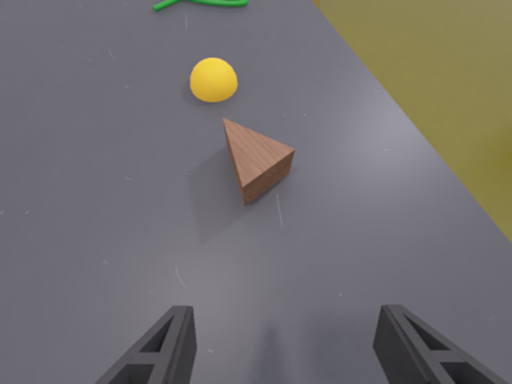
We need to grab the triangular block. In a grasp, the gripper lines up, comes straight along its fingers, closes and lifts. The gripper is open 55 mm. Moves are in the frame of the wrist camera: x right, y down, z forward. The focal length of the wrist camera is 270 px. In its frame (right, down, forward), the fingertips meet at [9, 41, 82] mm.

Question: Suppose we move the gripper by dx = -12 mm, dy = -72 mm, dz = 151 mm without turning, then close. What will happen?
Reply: A finger hits the triangular block on the way in.

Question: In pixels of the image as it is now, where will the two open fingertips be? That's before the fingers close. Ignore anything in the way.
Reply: [221, 156] and [284, 156]

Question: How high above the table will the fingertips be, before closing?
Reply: 35 mm

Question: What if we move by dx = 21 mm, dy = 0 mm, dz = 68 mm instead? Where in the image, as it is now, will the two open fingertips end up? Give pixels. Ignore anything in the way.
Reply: [261, 265] and [360, 265]

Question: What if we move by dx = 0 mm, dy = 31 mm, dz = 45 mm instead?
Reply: [217, 345] and [333, 344]

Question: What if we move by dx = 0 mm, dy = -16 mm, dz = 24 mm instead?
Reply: [209, 255] and [349, 255]
